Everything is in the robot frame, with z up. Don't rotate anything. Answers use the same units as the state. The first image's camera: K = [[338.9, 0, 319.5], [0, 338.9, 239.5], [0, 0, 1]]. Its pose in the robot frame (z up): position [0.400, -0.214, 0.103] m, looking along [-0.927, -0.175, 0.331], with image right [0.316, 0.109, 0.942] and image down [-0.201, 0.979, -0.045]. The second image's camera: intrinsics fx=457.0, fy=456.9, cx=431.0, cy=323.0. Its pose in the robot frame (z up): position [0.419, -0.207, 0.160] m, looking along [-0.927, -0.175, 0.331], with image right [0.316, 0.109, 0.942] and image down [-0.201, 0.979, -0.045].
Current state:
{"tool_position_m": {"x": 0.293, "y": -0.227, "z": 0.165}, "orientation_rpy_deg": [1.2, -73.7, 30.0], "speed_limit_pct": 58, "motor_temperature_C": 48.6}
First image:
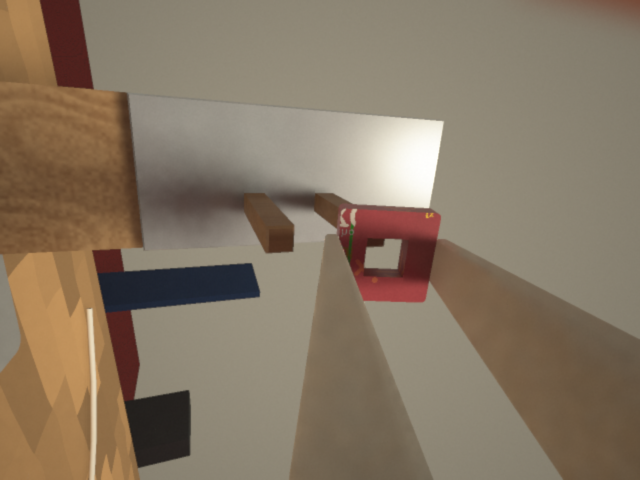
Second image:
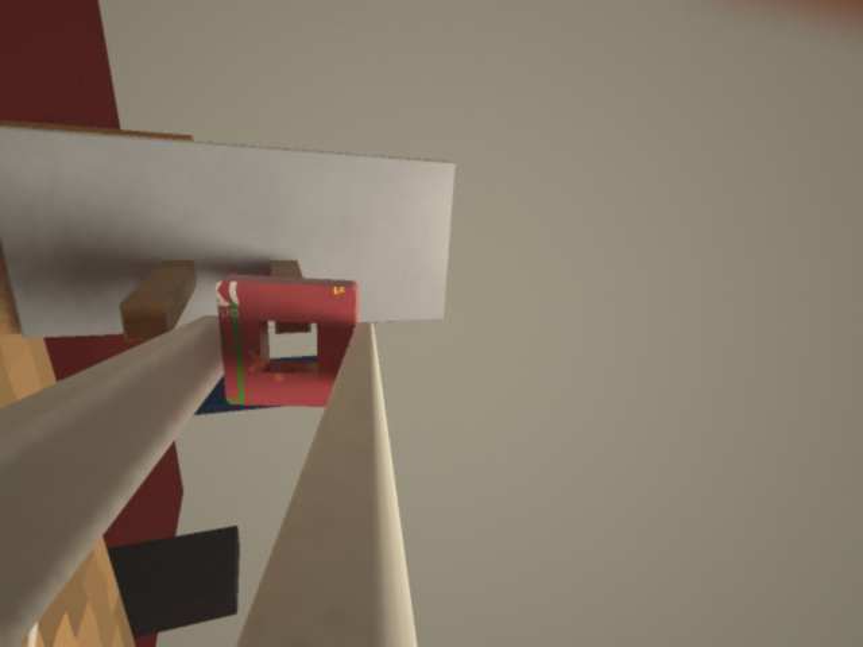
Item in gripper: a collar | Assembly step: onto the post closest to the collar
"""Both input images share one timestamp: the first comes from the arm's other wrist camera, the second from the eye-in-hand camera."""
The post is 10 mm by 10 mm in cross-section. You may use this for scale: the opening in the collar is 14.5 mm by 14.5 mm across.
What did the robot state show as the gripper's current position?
{"x": 0.293, "y": -0.227, "z": 0.165}

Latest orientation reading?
[1.2, -73.7, 30.0]

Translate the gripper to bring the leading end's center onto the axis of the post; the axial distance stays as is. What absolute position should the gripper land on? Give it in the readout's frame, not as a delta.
{"x": 0.295, "y": -0.231, "z": 0.165}
